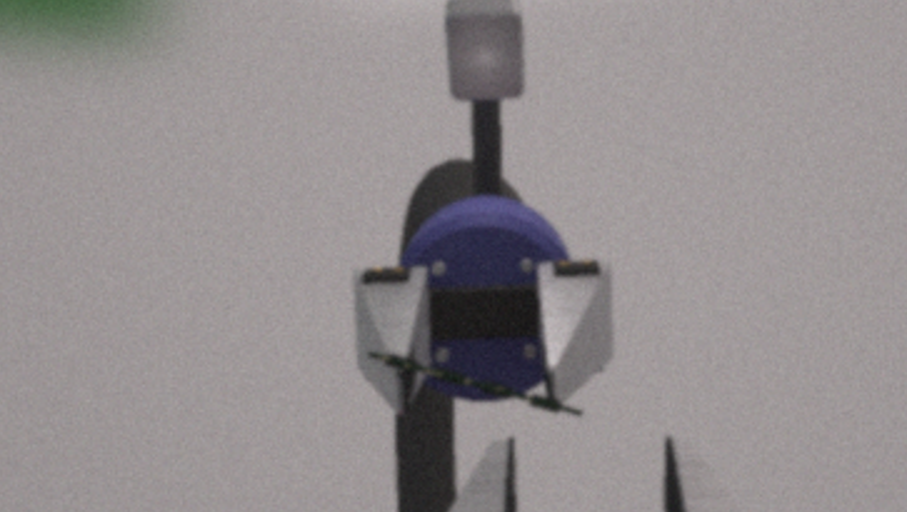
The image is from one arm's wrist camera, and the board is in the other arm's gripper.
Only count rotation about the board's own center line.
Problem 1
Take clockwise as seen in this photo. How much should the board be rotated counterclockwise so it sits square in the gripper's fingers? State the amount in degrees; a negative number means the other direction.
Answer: 17
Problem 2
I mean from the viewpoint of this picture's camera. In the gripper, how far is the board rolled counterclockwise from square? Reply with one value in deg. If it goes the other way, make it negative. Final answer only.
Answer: -17
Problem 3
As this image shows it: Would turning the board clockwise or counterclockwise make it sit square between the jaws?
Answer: counterclockwise
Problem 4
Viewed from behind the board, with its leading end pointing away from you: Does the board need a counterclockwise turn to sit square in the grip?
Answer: no
